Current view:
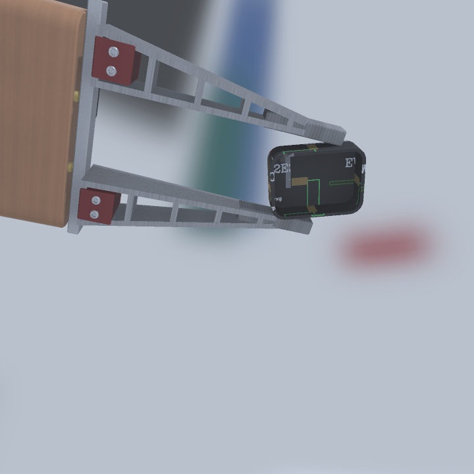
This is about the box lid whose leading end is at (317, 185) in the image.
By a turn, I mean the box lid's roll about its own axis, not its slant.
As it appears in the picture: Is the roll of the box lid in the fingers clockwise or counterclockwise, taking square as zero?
counterclockwise

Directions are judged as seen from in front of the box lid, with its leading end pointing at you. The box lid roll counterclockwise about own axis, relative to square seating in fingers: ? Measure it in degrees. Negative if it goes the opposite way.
19

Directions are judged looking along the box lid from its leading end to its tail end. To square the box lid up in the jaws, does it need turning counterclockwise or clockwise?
clockwise

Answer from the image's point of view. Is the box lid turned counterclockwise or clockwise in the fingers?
counterclockwise

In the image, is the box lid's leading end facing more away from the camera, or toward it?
toward
